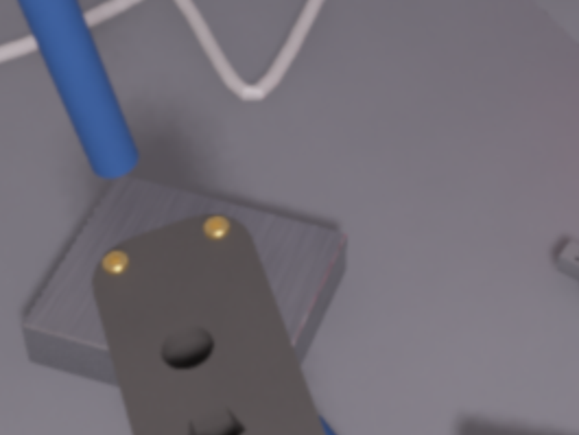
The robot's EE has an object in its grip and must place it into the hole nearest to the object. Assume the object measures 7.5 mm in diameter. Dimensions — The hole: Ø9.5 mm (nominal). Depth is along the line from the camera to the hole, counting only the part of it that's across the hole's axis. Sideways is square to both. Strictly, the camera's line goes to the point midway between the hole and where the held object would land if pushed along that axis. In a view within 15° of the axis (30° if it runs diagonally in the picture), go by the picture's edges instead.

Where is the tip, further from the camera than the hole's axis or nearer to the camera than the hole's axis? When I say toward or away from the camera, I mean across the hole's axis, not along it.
Further
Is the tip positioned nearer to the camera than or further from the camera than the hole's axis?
Further
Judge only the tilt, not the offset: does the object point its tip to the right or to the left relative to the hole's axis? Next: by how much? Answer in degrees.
0 degrees
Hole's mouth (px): [187, 347]
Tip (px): [114, 160]
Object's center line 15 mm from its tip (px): [82, 83]
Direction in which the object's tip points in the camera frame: [0.14, 0.51, 0.85]
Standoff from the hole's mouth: 40.4 mm
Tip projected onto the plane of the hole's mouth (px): [185, 327]
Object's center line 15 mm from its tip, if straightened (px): [82, 83]
